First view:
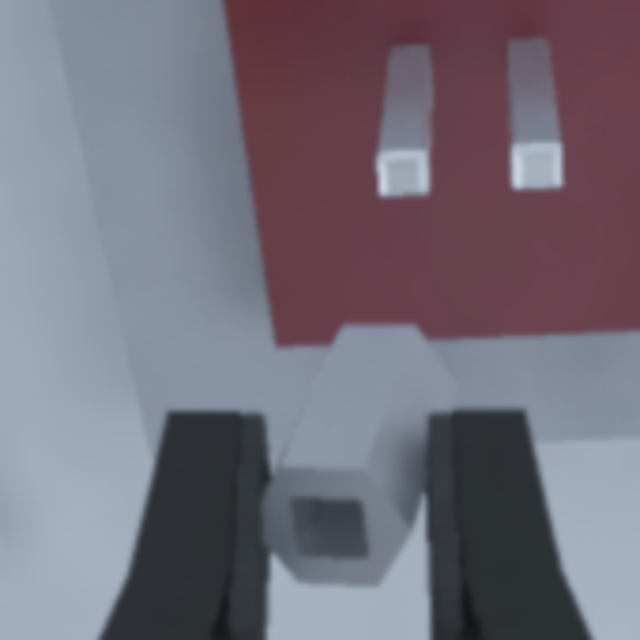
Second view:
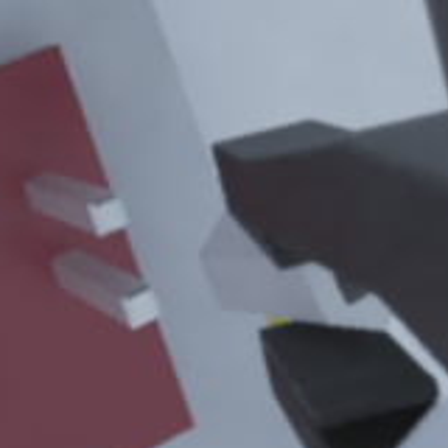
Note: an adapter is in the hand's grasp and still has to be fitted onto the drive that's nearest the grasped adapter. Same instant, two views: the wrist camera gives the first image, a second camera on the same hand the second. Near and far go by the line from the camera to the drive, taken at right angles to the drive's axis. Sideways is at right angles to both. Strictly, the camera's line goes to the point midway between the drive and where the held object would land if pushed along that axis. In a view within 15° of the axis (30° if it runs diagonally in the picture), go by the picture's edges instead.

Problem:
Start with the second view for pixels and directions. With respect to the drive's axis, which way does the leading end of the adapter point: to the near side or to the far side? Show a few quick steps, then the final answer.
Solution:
Leading end at (246, 262)
10 mm back along its center line: (283, 264)
If it were straight, that would be at (285, 276)
The difference has a component of 3.9 px to the near side
At about 6.8 px/mm, that's 3.9 / 6.8 = 0.6 mm
Its back end leans asin(0.6 / 10) = 3° that way, so its leading end points to the far side
So: Far side
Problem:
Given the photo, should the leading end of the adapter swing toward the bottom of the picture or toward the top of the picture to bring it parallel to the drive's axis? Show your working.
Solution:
Leading end at (246, 262)
10 mm back along its center line: (283, 264)
If it were straight, that would be at (285, 276)
The difference has a component of 10.9 px toward the top of the picture
At about 7.75 px/mm, that's 10.9 / 7.75 = 1.4 mm
Its back end leans asin(1.4 / 10) = 8° that way, so its leading end points toward the bottom of the picture
So: Up
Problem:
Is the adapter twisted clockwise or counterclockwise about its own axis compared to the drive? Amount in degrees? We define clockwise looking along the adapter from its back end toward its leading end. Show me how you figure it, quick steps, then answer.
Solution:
Across its leading end, its midline runs from (224, 214) to (268, 311)
Matched to the drive, that would run from (225, 214) to (267, 312)
So it's rolled about 1° counterclockwise
So: Counterclockwise, 1 degree
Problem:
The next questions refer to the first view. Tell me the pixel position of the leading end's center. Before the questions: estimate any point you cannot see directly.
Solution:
(385, 380)
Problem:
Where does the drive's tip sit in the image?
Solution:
(402, 176)
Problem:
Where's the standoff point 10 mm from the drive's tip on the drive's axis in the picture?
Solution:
(399, 210)
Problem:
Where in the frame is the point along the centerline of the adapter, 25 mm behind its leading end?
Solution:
(332, 520)
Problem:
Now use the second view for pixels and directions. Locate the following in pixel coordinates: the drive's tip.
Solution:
(110, 214)
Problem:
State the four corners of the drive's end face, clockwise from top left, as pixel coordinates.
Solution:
(93, 206), (117, 195), (127, 222), (102, 233)
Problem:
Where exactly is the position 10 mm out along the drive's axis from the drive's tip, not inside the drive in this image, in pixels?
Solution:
(132, 222)
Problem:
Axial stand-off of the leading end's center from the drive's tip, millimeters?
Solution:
49.2 mm
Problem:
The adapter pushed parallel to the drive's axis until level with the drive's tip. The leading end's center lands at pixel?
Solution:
(109, 214)
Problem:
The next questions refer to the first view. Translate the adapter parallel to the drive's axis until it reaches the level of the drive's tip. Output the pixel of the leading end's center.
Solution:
(402, 176)
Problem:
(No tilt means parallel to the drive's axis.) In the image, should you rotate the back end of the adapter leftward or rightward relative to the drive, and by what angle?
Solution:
Rightward, 9°
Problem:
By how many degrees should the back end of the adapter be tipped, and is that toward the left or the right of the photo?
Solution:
9°, toward the right.
